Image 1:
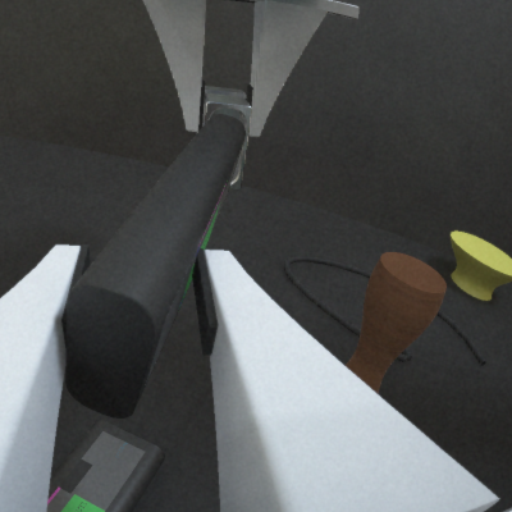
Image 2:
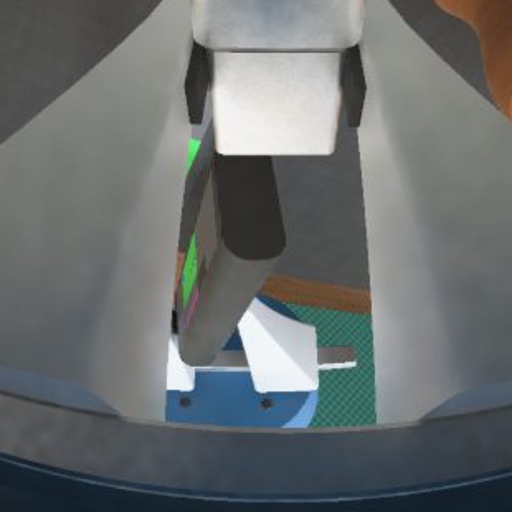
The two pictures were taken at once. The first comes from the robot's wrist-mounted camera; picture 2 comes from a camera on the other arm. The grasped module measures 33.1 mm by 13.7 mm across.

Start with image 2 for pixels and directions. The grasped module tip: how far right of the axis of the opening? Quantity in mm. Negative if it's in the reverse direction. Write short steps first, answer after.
Tip at (248, 193), opening at (274, 77)
Gap along the axis ≈ 29.9 mm
Pushed straight in, it lands at (244, 94)
Its miss has a component of 30.8 px left
Scale that way ≈ 5.49 px/mm
Offset = 30.8 / 5.49 = 5.6 mm
Answer: -5.6

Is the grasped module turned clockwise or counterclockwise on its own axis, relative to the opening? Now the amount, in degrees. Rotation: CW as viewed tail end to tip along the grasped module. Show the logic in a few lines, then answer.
Across its tip, its midline runs from (217, 192) to (278, 194)
Matched to the opening, that would run from (217, 188) to (278, 197)
So it's rolled about 8° clockwise
Answer: 8° clockwise

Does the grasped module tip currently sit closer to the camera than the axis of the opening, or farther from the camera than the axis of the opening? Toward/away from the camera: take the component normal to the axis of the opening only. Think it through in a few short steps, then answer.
Image 2: tip at (248, 193), opening at (274, 77)
Image 1: tip at (217, 159), opening at (224, 147)
Let g be the gap along the axis, d the offset away from image 2's camera, and s the offset to the right in image 2
s ≈ -5.6 mm
In image 2 it looks 25.8 mm out along the axis: 0.76 g - 0.65 d - 0.03 s = 25.8
In image 1 it looks 3.4 mm out along the axis: 0.32 g + 0.88 d + 0.36 s = 3.4
Solving: g = 29.7 mm, d = -4.7 mm
Answer: closer

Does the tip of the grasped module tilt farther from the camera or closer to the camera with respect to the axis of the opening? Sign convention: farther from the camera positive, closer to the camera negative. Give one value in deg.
-2

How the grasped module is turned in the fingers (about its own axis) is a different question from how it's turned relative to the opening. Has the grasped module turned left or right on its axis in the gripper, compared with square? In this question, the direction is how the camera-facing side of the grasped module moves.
right

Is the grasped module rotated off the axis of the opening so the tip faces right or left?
right

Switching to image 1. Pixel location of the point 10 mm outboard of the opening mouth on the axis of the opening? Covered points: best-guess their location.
(226, 155)

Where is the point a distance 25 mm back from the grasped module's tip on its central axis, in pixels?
(202, 187)

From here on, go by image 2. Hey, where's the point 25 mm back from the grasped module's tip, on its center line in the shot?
(227, 244)

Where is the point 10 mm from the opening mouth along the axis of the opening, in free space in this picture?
(274, 115)

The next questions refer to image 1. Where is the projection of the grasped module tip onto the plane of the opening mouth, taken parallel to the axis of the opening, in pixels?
(213, 135)
